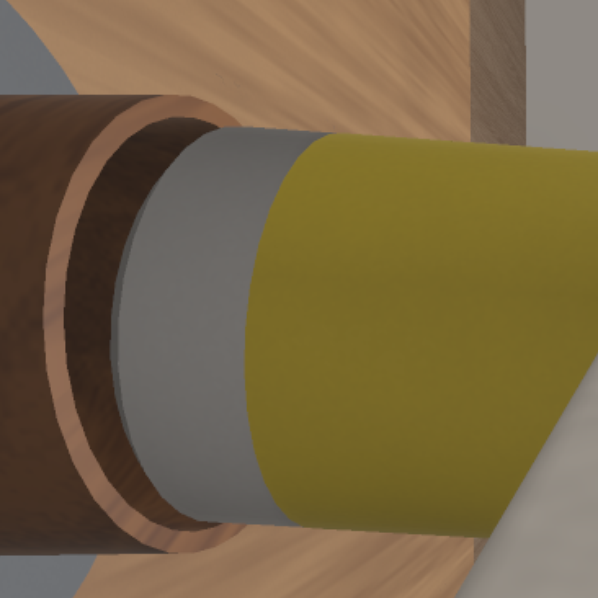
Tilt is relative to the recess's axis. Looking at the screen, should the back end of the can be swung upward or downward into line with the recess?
upward
